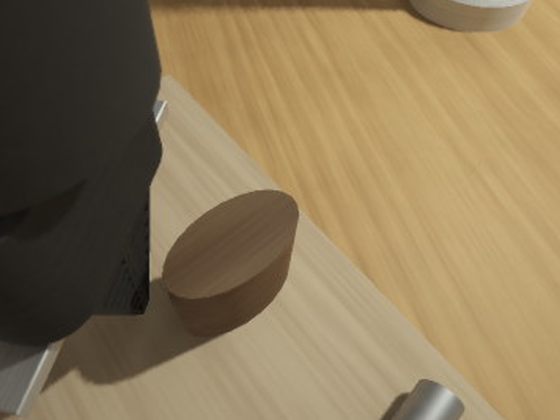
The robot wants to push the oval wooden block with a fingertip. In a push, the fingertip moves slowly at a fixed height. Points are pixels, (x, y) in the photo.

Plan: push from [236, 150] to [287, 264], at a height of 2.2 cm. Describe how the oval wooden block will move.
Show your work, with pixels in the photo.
In the photo, it goes mostly down.
The center of mass is at [235, 266].
The push's line passes right of the center of mass.
Pushing down, right of the center of mass, turns it clockwise.
Answer: It slides, and turns clockwise by about 55° (seen from above).
